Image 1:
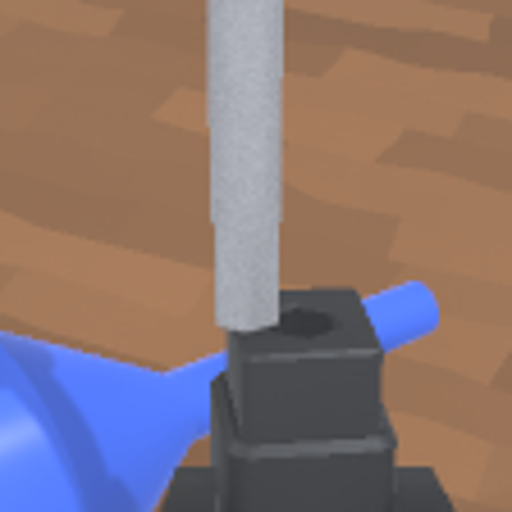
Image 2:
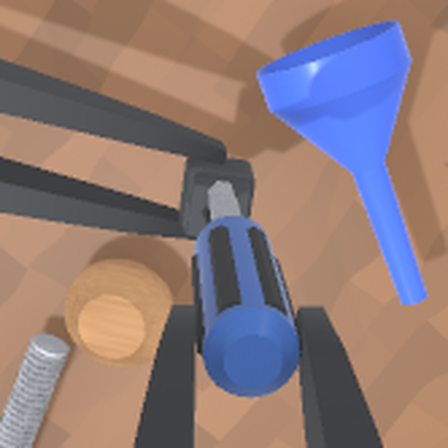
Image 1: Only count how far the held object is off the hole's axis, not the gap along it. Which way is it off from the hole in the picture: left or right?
Left
